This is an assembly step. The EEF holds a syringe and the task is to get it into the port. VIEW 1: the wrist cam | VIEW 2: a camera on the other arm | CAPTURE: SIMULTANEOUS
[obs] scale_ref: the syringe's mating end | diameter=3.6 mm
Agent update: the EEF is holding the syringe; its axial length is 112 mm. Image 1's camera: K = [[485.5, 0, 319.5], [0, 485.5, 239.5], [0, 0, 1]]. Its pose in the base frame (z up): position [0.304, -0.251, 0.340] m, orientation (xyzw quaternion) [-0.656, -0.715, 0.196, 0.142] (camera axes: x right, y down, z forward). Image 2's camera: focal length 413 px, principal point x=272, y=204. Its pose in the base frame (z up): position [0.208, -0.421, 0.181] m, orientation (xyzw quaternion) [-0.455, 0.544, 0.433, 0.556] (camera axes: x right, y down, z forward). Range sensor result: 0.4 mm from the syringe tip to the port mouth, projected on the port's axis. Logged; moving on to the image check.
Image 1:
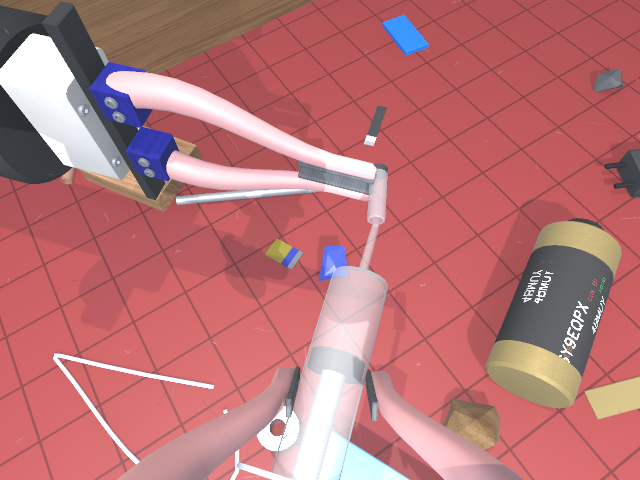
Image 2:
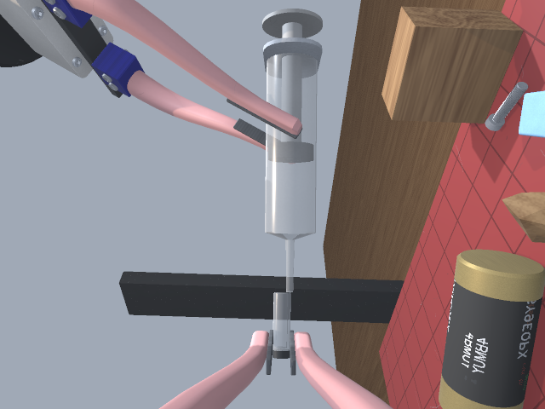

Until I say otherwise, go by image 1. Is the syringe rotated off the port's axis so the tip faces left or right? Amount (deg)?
10 degrees right
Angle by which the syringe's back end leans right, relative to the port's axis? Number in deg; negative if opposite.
-10
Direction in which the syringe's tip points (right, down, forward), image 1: [0.29, -0.84, 0.45]
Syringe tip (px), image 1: x=375, y=225
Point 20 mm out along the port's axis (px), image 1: x=373, y=267
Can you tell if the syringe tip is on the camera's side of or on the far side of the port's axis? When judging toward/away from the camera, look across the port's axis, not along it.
Far side
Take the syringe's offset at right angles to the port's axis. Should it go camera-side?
Yes.
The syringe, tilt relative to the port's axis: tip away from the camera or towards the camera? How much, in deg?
1 degree away
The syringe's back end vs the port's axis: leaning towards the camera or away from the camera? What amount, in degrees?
1 degree towards
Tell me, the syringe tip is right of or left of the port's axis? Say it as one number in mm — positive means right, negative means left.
0
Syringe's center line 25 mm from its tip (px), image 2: x=290, y=231
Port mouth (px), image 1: x=376, y=220
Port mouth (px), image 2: x=282, y=292
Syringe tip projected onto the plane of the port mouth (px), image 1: x=375, y=224
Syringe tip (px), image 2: x=289, y=291
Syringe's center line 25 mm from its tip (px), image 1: x=359, y=281
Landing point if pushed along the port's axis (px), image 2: x=289, y=292
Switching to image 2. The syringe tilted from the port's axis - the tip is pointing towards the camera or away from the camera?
Away
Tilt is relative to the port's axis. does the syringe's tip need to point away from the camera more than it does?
no
